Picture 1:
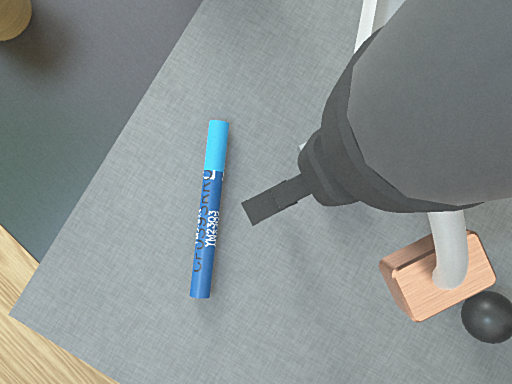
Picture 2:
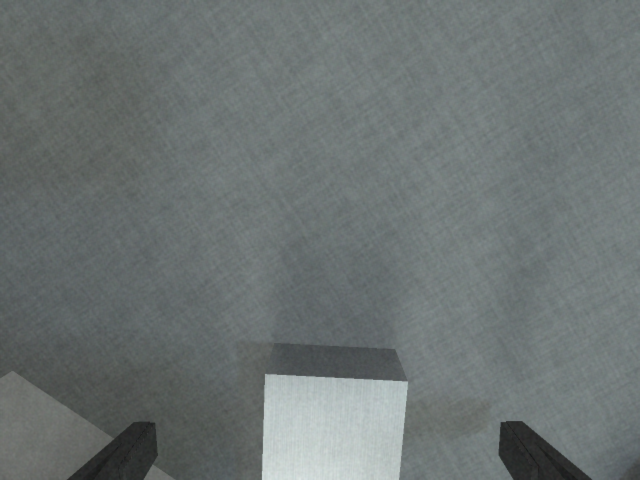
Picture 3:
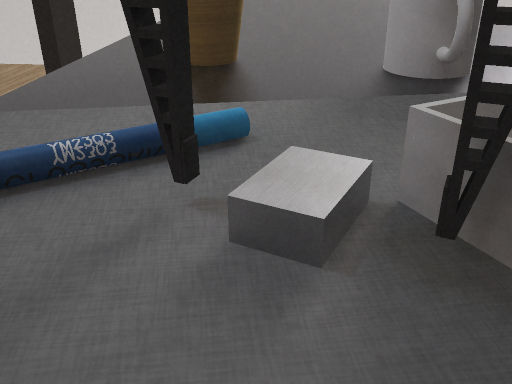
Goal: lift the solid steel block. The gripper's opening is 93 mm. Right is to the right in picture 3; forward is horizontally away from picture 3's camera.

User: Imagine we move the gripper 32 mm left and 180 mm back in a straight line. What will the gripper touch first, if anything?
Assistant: Nothing
